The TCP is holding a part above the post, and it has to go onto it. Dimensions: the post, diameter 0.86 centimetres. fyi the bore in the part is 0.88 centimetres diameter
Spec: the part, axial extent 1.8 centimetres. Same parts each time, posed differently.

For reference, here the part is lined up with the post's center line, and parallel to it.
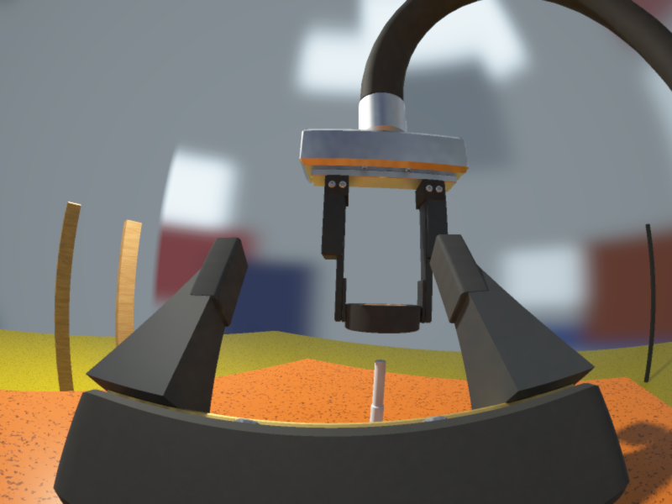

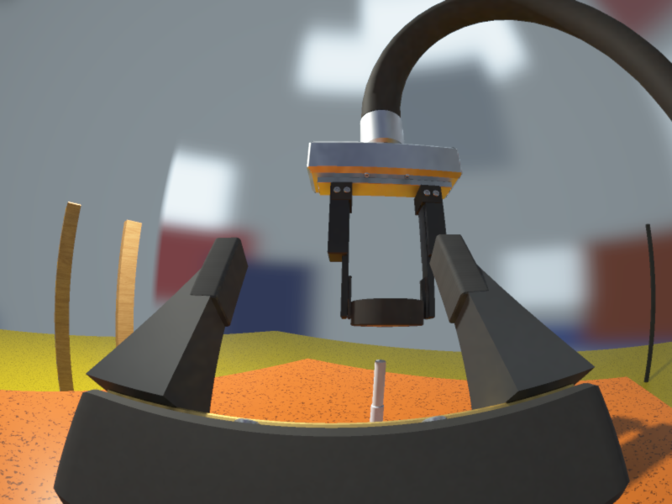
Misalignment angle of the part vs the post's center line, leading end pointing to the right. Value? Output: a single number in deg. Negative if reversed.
1.6
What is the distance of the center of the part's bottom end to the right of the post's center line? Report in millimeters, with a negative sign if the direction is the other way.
4

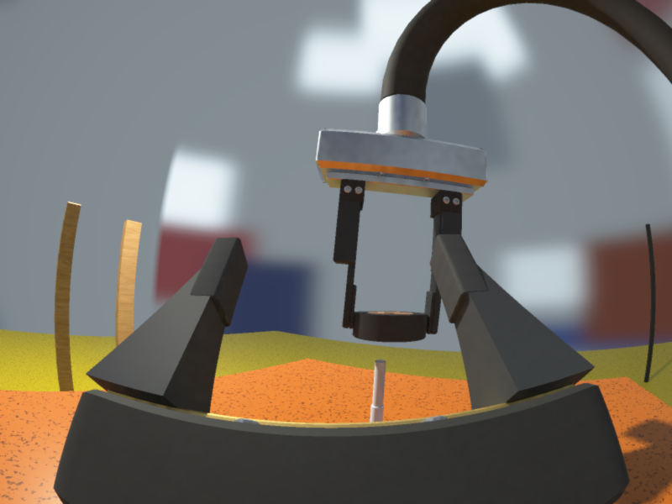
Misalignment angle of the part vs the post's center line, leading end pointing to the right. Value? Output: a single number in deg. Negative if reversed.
0.0
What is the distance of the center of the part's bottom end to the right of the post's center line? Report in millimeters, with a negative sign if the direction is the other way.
6

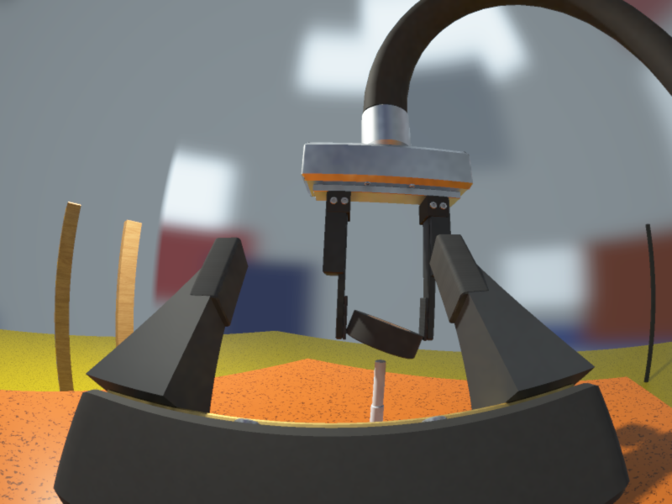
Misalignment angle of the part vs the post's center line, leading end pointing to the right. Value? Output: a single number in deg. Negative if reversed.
-19.6
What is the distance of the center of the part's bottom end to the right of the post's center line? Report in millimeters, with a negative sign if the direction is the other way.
-1

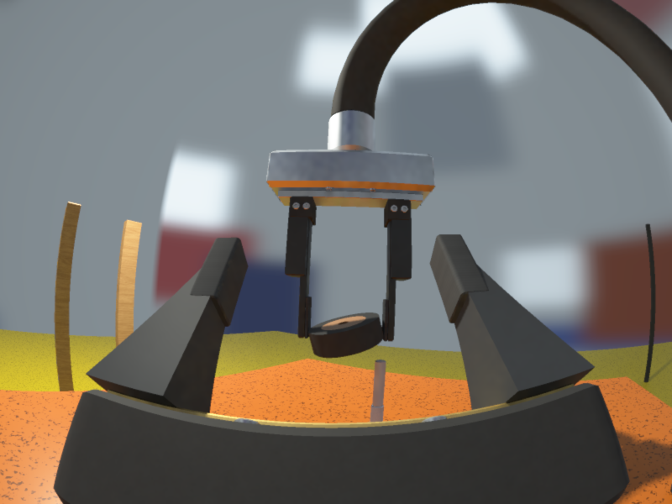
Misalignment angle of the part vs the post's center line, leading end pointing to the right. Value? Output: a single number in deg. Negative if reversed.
14.6
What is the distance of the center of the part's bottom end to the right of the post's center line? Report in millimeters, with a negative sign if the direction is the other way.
-25

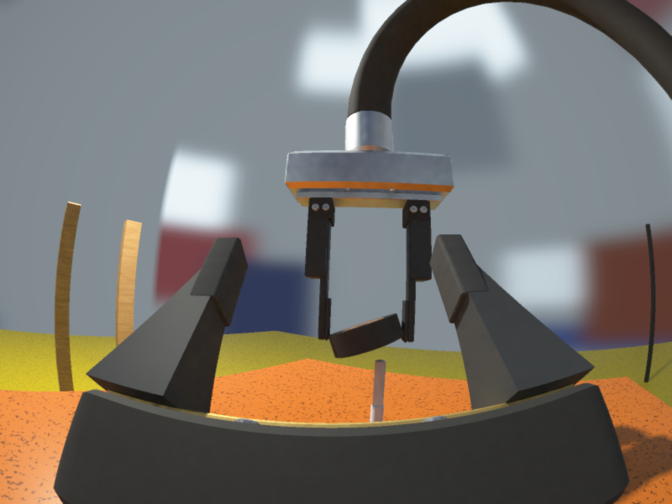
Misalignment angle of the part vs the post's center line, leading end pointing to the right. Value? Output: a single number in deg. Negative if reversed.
20.4
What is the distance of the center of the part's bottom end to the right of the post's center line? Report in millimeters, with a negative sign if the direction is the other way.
-9

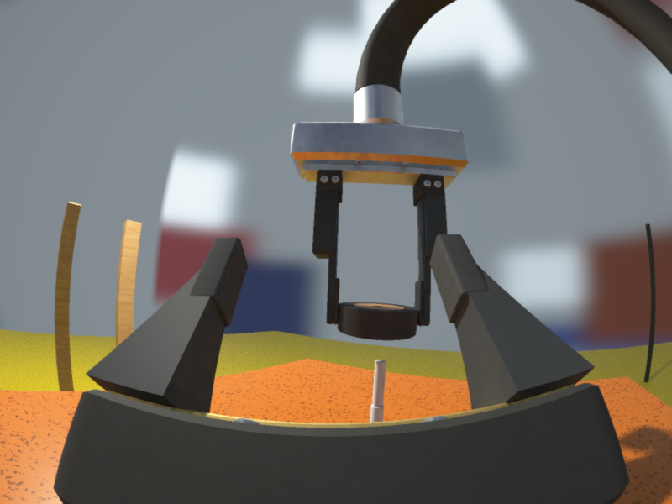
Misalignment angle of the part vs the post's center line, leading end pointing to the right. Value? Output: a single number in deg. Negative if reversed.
-2.6
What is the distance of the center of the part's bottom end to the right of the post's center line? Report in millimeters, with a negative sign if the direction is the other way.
-4

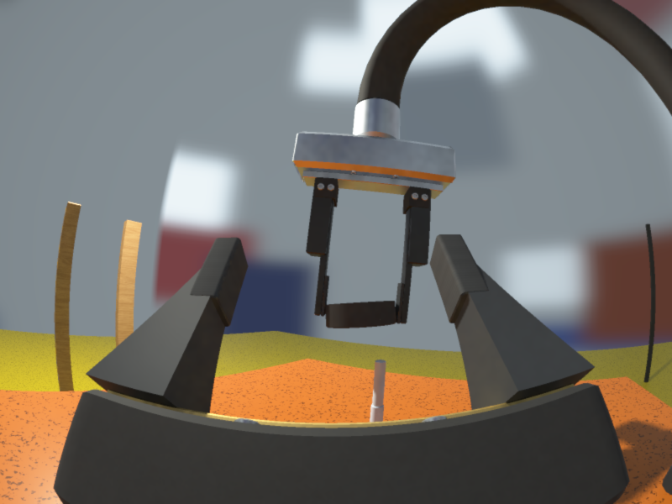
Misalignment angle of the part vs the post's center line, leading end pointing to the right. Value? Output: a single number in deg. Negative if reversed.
5.2
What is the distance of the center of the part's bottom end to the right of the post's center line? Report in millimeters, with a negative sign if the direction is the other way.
-16
